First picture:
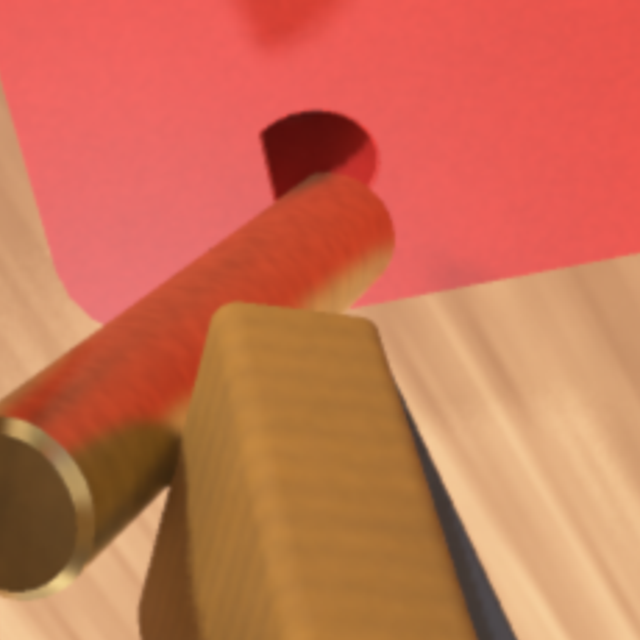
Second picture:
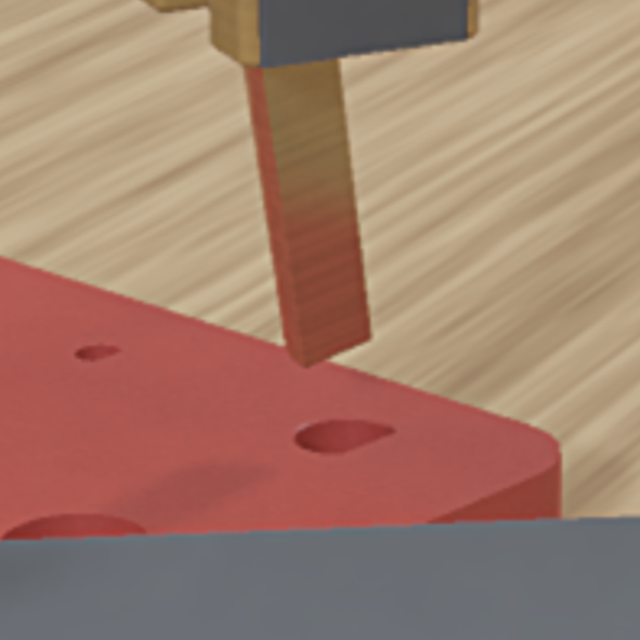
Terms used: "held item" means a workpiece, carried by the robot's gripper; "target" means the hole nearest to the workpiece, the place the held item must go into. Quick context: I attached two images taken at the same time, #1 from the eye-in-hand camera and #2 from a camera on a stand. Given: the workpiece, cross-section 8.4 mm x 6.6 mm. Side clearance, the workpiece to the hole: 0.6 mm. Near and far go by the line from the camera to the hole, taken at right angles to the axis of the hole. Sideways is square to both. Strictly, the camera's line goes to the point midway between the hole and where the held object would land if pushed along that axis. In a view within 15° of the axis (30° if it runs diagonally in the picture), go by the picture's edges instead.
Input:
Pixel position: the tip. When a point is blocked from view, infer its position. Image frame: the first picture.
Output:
(335, 231)

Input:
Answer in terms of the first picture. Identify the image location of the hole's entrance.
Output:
(311, 166)

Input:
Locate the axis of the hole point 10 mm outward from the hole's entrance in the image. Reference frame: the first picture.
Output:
(336, 248)

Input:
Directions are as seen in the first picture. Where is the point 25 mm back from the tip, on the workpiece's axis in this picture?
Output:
(223, 325)

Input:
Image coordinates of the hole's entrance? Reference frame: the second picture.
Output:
(343, 435)

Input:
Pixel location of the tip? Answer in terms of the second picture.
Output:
(328, 340)

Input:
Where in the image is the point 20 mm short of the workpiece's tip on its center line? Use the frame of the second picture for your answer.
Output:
(310, 208)

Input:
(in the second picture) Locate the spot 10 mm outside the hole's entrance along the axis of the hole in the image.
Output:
(341, 336)

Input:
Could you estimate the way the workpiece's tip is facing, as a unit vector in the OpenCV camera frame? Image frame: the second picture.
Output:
[0.05, 0.55, 0.83]

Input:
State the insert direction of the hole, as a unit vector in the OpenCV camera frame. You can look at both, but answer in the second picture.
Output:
[0.01, 0.92, 0.38]

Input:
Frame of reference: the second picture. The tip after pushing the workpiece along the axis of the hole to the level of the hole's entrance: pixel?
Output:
(331, 439)

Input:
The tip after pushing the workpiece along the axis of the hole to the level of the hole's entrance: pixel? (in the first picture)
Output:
(310, 149)

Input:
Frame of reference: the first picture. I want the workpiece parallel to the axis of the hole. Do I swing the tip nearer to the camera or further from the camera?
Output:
Nearer

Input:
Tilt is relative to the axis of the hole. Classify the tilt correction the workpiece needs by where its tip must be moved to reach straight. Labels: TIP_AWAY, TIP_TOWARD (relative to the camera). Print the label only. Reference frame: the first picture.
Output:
TIP_TOWARD

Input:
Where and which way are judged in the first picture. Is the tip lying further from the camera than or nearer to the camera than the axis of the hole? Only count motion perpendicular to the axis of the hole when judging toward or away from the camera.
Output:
Nearer

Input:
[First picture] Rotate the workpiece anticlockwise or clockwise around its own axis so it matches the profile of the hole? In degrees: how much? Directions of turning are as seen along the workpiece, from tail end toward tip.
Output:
22° anticlockwise

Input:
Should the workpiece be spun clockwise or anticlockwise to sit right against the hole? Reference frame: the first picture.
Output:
anticlockwise

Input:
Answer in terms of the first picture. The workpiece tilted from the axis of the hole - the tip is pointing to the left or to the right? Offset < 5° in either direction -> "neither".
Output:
Right

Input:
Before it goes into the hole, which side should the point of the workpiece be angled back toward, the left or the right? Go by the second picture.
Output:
It should be angled back toward the left.
